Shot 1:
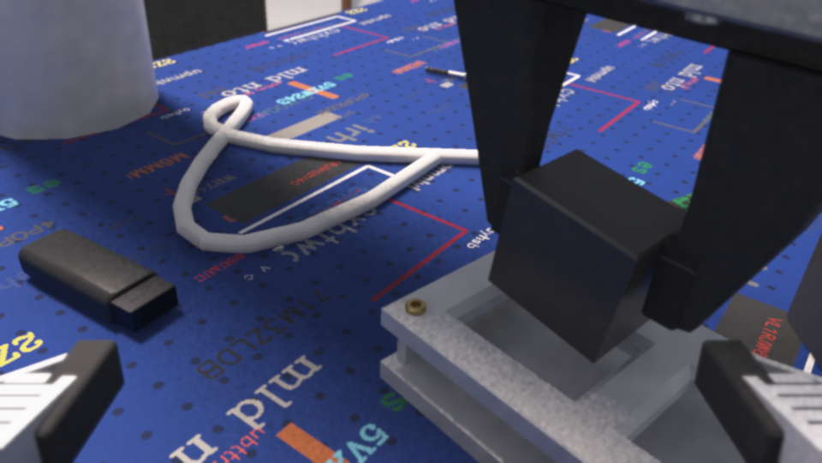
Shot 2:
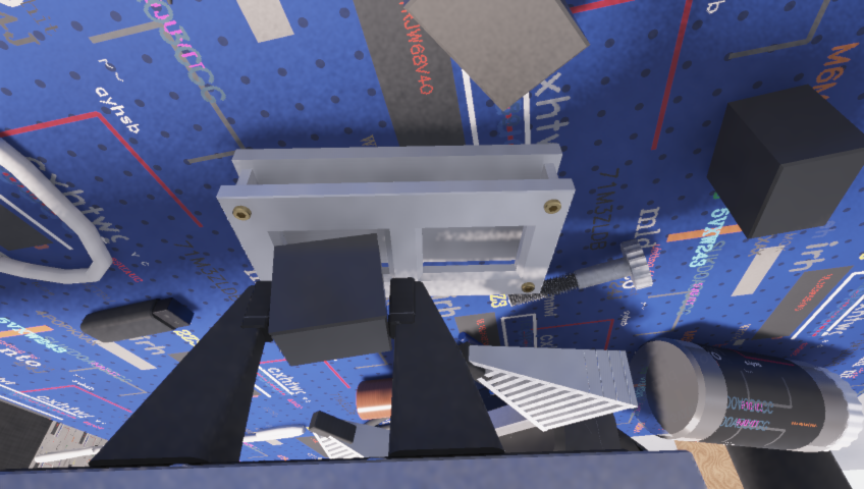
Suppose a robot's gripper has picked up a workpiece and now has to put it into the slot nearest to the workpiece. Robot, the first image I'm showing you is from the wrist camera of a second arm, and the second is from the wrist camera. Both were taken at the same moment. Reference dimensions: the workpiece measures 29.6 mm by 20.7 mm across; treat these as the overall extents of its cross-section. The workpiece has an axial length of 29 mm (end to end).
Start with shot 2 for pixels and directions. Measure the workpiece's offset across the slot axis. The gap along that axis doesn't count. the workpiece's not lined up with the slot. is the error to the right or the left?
to the left
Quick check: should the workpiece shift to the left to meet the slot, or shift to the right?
It should shift to the right.
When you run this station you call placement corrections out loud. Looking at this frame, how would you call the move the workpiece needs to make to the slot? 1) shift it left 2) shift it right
2
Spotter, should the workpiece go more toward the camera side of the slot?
No
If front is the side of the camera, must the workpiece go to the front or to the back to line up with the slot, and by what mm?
To the back, 5 mm.
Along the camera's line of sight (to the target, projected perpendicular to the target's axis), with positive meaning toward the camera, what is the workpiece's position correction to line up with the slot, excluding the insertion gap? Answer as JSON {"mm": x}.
{"mm": -5}
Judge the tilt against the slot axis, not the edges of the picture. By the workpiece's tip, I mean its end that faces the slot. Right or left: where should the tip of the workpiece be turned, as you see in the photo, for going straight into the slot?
right
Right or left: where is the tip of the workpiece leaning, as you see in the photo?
left
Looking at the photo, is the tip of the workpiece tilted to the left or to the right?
To the left.
